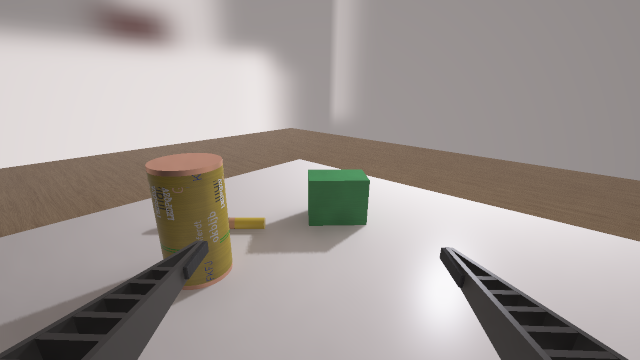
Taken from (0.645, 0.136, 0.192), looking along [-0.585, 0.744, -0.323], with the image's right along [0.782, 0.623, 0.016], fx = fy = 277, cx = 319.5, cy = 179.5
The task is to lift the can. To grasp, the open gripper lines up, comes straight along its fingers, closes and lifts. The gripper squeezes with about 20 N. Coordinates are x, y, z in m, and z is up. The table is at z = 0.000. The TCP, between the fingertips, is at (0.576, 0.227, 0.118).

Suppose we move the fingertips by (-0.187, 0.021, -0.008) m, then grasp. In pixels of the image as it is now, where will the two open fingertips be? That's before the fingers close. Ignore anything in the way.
(121, 173) and (238, 176)

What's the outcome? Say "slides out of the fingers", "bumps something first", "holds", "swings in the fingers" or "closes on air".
holds

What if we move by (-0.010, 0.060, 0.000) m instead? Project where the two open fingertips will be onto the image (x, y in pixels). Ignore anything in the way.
(283, 202) and (451, 206)

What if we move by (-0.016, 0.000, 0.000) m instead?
(192, 235) and (408, 241)
